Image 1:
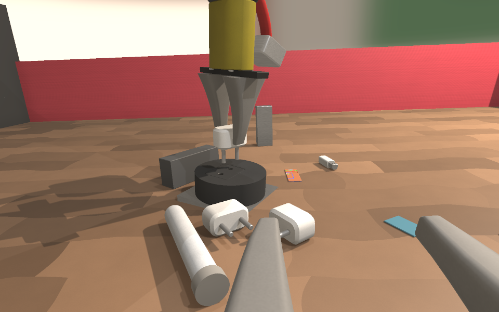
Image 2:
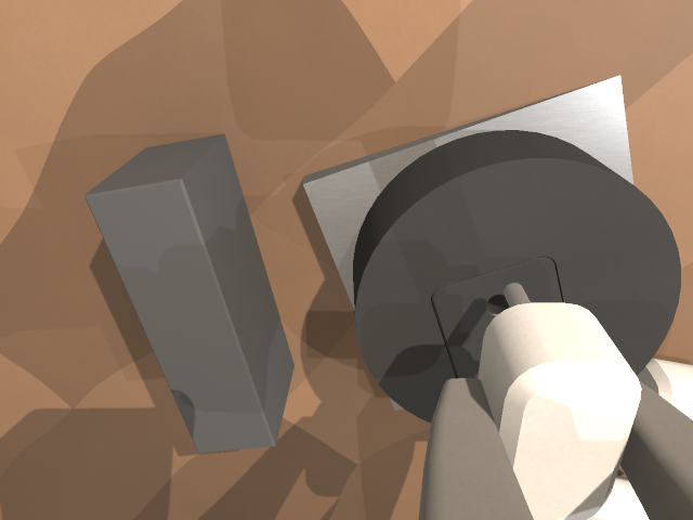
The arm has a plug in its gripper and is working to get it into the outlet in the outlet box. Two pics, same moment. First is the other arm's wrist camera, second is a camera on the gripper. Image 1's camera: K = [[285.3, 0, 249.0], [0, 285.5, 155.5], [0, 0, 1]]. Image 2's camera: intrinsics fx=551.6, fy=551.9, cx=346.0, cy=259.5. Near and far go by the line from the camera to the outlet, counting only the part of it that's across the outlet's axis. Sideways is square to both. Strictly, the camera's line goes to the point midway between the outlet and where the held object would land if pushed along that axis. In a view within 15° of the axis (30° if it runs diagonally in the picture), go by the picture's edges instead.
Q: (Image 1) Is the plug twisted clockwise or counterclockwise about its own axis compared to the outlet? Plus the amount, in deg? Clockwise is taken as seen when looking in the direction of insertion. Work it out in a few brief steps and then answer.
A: Across its tip, its midline runs from (222, 163) to (238, 159)
Matched to the outlet, that would run from (224, 164) to (235, 158)
So it's rolled about 19° clockwise
=> Clockwise, 19°

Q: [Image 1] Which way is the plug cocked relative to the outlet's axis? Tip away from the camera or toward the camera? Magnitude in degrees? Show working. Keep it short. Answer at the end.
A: If it were straight, the plug would be seen about 70° from end-on
It's seen about 71° from end-on
Its tail end leans 71 - 70 = 1° away from the camera, so its tip points toward the camera
=> Toward, 1°

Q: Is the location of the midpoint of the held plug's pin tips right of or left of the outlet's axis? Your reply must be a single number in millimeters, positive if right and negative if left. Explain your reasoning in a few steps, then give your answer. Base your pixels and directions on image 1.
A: Tip at (230, 161), outlet at (225, 171)
Gap along the axis ≈ 9.1 mm
Pushed straight in, it lands at (230, 168)
Its miss has a component of 4.6 px right
Scale that way ≈ 0.88 px/mm
Offset = 4.6 / 0.88 = 5.2 mm
=> 5.2

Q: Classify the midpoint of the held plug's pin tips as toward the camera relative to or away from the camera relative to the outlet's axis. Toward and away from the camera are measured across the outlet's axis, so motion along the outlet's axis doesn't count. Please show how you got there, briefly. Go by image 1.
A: Image 1: tip at (230, 161), outlet at (225, 171)
Image 2: tip at (507, 324), outlet at (506, 334)
Let g be the gap along the axis, d the offset away from image 1's camera, and s the offset to the right in image 1
s ≈ 5.3 mm
In image 1 it looks 11.5 mm out along the axis: 0.93 g + 0.37 d = 11.5
In image 2 it looks -2.1 mm out along the axis: 0.62 g - 0.71 d - 0.34 s = -2.1
Solving: g = 9.1 mm, d = 8.3 mm
=> Away
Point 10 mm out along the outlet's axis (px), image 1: (225, 163)
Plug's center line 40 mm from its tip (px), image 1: (230, 127)
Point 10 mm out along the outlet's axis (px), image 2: (517, 358)
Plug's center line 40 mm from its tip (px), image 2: (564, 457)
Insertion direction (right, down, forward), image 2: [-0.01, -0.45, 0.89]
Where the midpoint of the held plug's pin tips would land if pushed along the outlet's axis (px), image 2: (497, 304)
